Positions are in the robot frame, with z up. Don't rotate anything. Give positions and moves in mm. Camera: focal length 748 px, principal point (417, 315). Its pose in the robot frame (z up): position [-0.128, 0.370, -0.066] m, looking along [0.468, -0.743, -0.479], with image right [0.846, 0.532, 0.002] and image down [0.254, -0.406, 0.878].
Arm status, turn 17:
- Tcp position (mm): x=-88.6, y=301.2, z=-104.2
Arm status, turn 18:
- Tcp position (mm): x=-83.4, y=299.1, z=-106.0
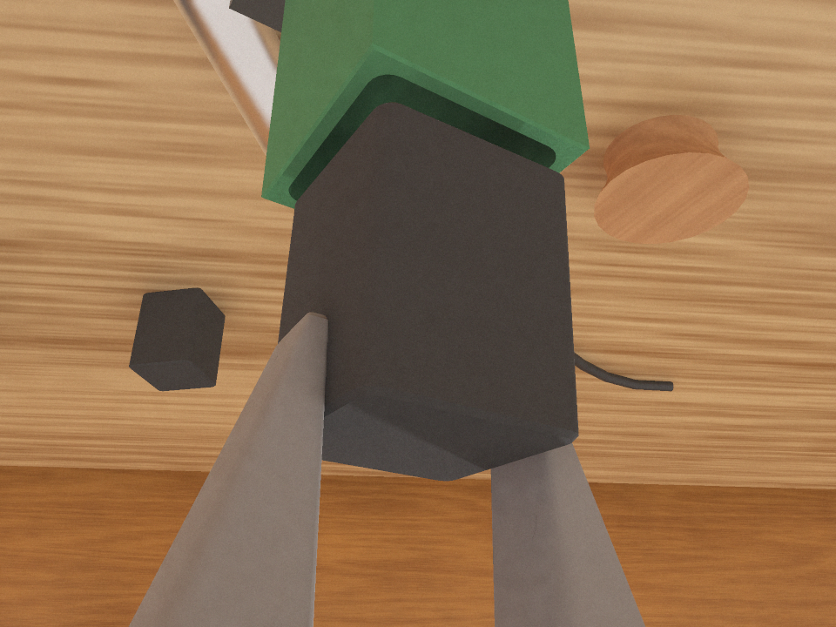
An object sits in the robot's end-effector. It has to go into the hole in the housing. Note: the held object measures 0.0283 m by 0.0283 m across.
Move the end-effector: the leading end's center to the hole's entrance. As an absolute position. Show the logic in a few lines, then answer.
Now at x=-83.4, y=299.1, z=-106.0
Move by x=0.0, y=-1.7, z=-3.7
x: -83.4 + 0.0 = -83.4
y: 299.1 - 1.7 = 297.4
z: -106.0 - 3.7 = -109.7
=> x=-83.4, y=297.4, z=-109.7
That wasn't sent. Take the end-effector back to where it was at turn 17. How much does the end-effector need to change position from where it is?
x=-5.2, y=2.1, z=1.8
